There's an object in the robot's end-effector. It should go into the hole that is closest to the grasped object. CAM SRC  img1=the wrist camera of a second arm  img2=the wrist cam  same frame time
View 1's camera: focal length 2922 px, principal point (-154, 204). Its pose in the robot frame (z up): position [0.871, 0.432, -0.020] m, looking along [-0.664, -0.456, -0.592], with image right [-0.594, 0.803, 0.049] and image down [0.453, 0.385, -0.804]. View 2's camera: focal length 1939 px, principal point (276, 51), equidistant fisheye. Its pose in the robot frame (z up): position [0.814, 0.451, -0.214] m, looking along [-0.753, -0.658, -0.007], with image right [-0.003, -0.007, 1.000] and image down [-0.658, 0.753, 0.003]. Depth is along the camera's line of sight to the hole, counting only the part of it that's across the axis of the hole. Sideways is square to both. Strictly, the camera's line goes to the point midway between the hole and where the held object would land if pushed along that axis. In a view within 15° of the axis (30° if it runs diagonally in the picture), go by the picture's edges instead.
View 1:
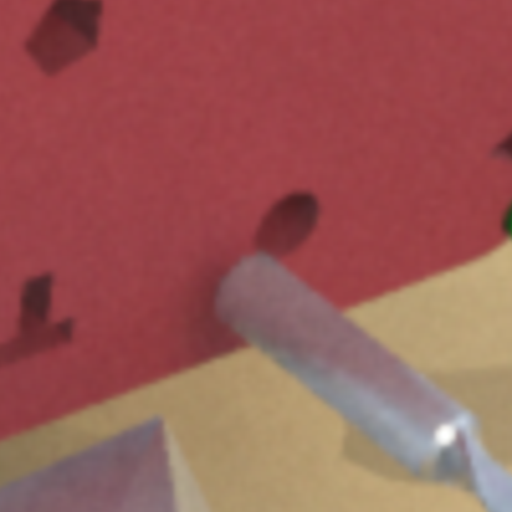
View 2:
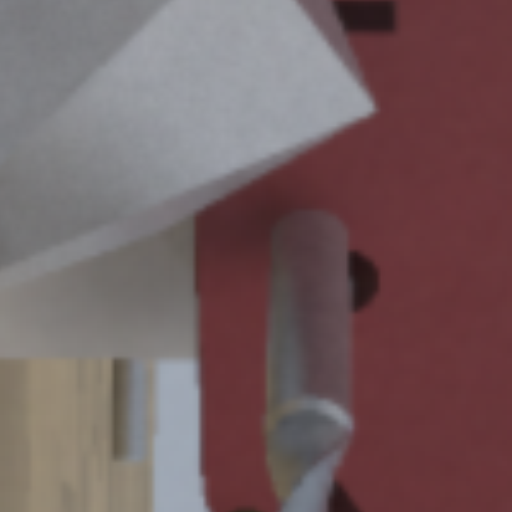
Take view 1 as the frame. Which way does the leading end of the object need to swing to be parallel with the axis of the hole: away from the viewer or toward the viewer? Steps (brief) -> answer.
Leading end at (239, 283)
30 mm back along its center line: (437, 440)
If it were straight, that would be at (422, 444)
The difference has a component of 8.6 px away from the viewer
At about 5.15 px/mm, that's 8.6 / 5.15 = 1.7 mm
Its tail end leans asin(1.7 / 30) = 3° that way, so its leading end points toward the viewer
Answer: away

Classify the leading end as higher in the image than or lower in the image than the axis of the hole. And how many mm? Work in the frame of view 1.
lower, 8.0 mm

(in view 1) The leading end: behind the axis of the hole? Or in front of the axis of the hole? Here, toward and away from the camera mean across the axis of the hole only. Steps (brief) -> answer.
View 1: leading end at (239, 283), hole at (287, 226)
View 2: leading end at (309, 235), hole at (340, 282)
Let g be the gap along the axis, d the offset away from view 1's camera, and s the offset downward in view 1
s ≈ 8.0 mm
In view 1 it looks 0.2 mm out along the axis: 0.81 g + 0.58 d - 0.01 s = 0.2
In view 2 it looks -3.2 mm across the axis (right is positive): -0.76 d - 0.65 s = -3.2
Solving: g = 2.2 mm, d = -2.6 mm
Answer: in front
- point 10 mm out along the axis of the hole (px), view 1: (345, 275)
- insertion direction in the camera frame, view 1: [-0.52, -0.53, 0.67]
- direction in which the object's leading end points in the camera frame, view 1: [-0.58, -0.51, 0.63]
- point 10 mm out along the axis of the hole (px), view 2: (342, 333)
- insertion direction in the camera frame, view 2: [0.01, -0.45, 0.89]
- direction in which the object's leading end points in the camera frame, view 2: [0.02, -0.52, 0.86]
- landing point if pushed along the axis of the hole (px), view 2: (309, 224)
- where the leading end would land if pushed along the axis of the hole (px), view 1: (227, 272)
